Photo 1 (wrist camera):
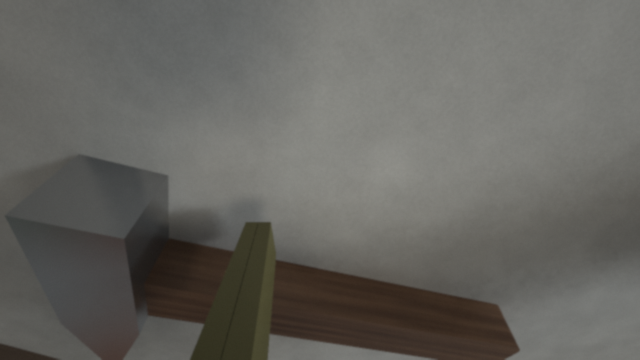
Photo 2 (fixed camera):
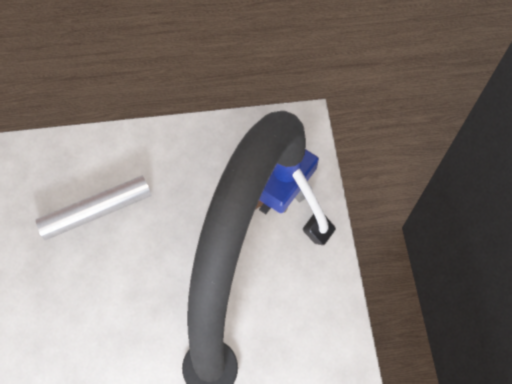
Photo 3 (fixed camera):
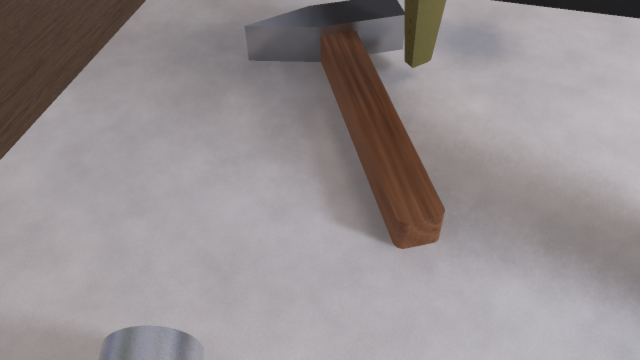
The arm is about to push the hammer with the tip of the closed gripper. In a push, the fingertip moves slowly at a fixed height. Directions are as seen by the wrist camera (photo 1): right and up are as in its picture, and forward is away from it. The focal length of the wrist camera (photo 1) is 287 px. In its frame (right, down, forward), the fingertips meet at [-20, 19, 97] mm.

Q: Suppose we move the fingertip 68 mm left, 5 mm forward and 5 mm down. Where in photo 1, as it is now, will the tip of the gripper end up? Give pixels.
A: [74, 245]

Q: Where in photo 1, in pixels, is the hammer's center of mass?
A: [141, 276]

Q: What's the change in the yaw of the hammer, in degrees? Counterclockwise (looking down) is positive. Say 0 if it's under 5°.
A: 32

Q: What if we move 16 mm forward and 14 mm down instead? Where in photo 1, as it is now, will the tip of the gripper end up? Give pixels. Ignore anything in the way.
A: [270, 261]

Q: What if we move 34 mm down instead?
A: [262, 336]

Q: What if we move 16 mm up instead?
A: [262, 186]
